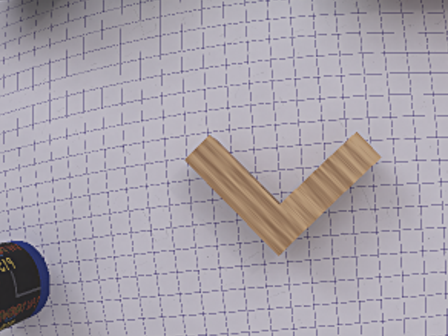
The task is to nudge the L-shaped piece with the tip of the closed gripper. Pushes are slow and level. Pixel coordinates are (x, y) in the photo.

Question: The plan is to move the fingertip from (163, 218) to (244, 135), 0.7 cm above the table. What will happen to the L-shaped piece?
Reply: It slides, and turns clockwise by about 40° (seen from above).
